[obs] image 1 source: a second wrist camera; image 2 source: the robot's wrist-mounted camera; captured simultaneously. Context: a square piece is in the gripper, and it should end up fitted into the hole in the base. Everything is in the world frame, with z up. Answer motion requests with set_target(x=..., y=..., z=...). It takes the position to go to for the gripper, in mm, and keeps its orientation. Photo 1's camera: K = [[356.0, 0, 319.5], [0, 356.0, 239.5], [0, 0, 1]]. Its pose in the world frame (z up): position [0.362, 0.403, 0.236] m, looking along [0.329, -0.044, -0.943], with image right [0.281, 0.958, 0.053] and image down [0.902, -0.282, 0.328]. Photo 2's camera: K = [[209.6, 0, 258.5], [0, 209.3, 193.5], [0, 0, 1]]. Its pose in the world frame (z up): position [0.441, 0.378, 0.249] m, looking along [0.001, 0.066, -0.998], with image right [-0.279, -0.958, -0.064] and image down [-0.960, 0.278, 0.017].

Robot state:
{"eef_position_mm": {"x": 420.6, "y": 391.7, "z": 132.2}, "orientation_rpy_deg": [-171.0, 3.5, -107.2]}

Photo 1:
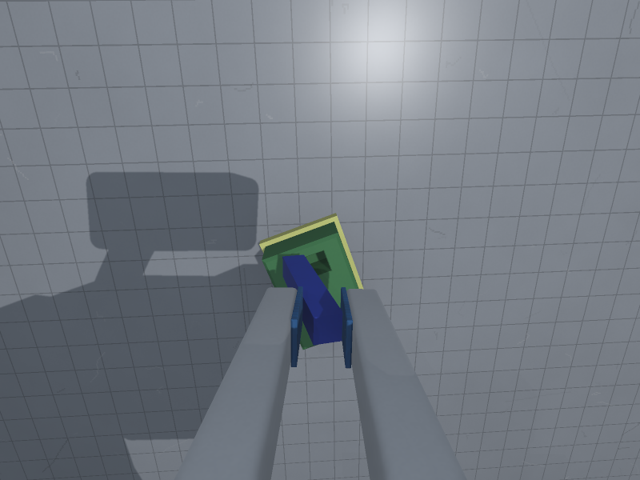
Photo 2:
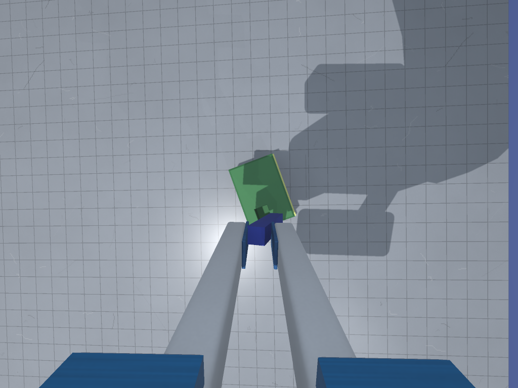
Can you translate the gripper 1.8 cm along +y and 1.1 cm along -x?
set_target(x=409.6, y=409.7, z=132.2)

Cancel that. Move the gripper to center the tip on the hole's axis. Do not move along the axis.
set_target(x=426.9, y=400.8, z=132.2)
